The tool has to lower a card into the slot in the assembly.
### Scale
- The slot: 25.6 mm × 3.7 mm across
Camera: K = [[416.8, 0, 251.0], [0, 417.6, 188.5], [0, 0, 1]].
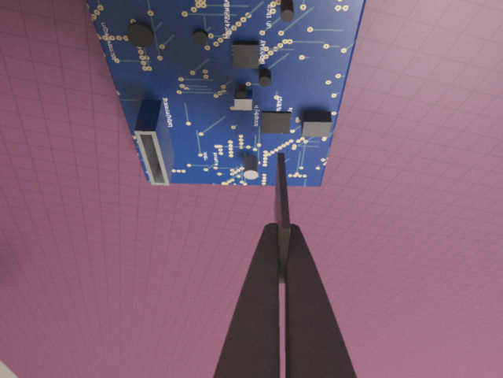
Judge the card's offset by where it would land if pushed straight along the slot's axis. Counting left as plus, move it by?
42.2 mm
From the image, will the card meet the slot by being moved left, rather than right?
Yes
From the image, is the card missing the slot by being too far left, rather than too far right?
No
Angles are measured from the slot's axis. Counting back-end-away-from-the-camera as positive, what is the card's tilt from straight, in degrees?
-13 degrees
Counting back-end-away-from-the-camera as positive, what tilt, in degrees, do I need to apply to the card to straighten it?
13 degrees
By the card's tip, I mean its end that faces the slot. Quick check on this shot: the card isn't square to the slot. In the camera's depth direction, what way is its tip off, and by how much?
Away from the camera, 13°
